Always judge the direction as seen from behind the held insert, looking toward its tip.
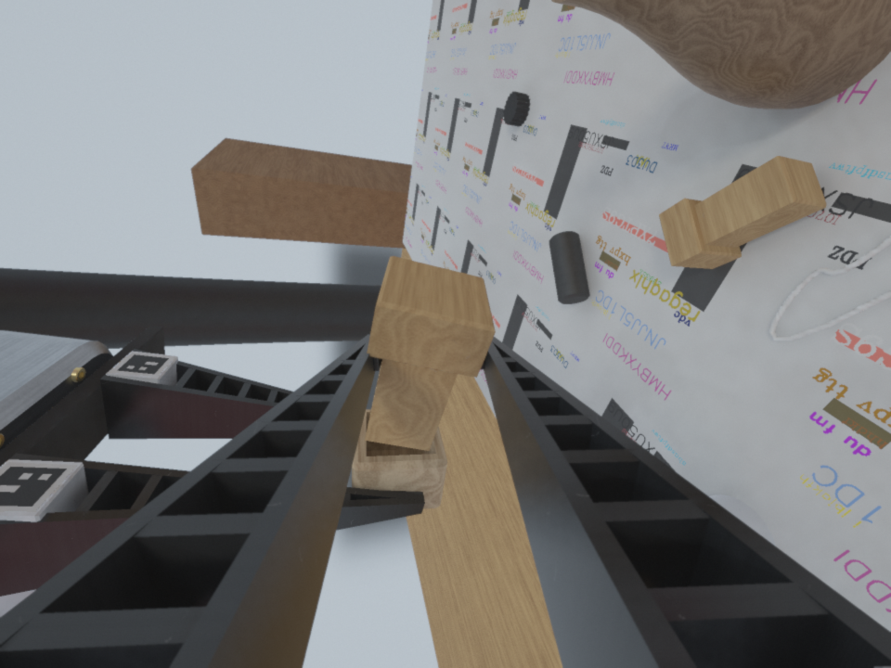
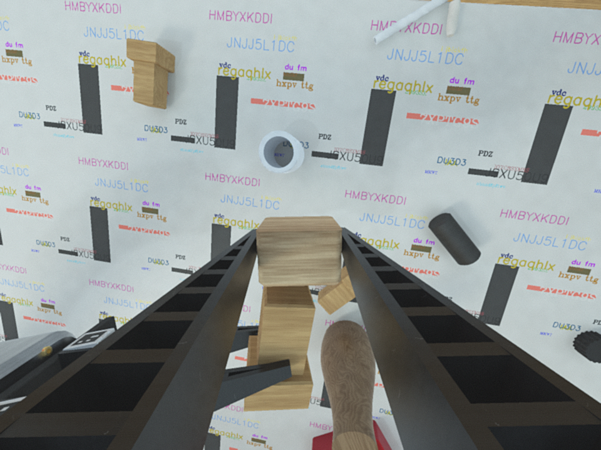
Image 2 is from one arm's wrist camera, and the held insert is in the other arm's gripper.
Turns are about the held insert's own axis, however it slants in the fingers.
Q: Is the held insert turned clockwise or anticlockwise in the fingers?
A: Clockwise
